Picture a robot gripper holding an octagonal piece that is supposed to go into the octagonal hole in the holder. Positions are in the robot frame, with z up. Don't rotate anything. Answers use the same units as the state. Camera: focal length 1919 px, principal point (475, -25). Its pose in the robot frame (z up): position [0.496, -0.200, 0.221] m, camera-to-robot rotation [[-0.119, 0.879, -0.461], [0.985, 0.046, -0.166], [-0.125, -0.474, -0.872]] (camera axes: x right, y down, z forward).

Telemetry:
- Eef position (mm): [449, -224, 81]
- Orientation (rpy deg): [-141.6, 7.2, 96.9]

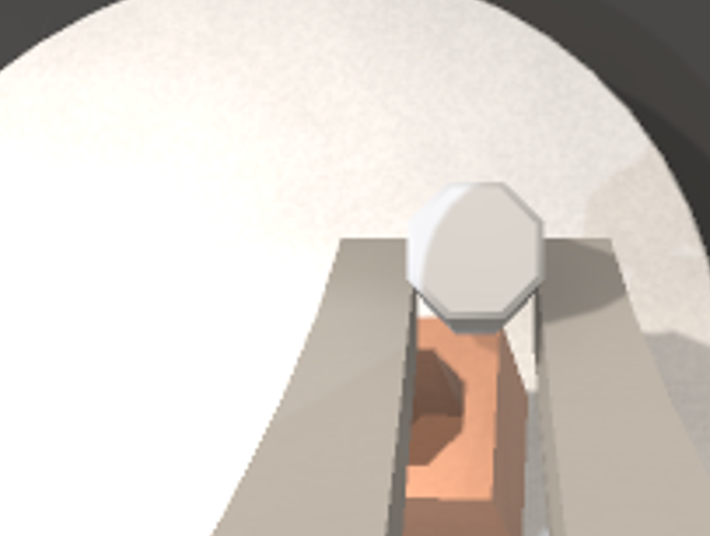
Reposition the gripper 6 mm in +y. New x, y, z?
[449, -218, 81]
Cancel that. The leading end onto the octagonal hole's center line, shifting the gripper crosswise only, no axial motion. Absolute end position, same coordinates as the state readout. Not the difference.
[459, -230, 81]
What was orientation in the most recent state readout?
[-141.6, 7.2, 96.9]
